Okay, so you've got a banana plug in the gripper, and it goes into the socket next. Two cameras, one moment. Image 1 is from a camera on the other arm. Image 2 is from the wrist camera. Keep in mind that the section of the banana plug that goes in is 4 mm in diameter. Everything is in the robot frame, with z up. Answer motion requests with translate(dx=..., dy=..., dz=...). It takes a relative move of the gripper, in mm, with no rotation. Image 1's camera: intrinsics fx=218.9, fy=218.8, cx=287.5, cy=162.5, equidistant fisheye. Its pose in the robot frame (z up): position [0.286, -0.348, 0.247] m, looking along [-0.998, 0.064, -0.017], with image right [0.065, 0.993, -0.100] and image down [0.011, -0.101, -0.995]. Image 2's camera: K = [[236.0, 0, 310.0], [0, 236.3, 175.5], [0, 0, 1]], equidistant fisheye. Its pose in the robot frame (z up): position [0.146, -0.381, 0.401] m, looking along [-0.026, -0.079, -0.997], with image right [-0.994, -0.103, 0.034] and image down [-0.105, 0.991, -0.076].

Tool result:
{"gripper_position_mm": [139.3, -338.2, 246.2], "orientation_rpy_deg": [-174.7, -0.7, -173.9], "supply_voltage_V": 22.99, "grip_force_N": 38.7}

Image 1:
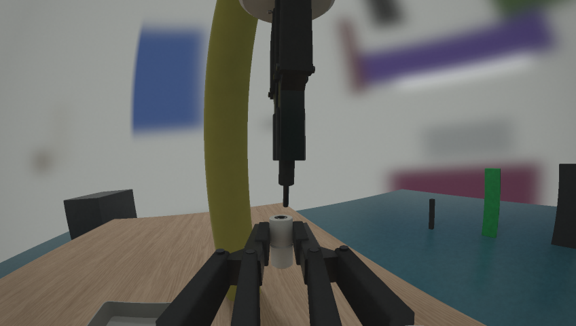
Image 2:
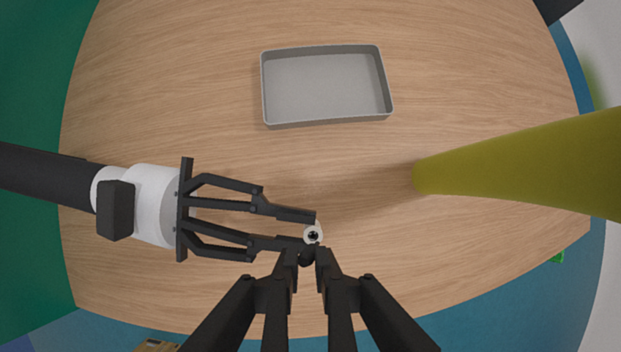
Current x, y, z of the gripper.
[139.3, -338.2, 246.2]
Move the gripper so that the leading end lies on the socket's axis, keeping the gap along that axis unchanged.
translate(dx=3.9, dy=-3.8, dz=0.3)
